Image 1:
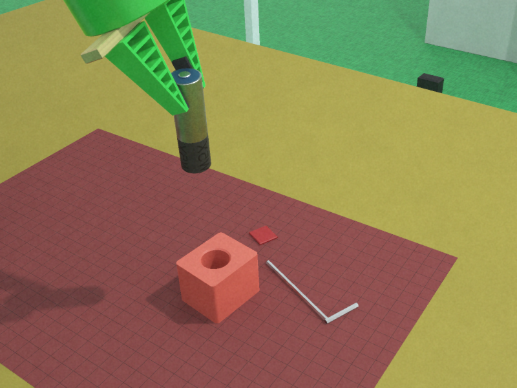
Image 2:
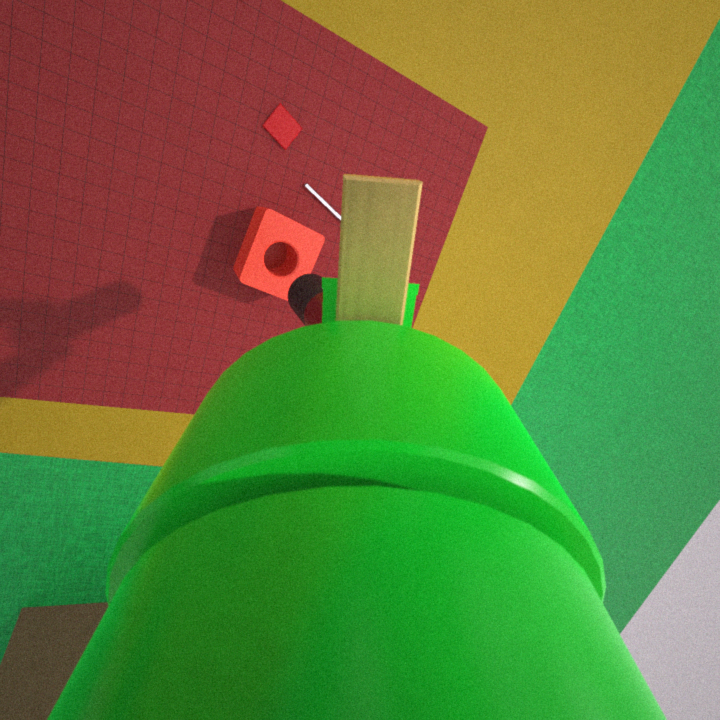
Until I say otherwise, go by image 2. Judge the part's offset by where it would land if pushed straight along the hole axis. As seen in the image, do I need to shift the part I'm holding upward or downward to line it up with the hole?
upward

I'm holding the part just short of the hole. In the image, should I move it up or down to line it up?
up

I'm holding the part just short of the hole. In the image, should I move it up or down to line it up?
up

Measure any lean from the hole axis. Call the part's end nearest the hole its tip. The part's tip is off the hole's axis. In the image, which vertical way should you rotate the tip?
Down

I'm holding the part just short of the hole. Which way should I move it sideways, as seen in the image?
Right.

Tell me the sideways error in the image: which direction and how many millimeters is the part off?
Left, 5.6 mm
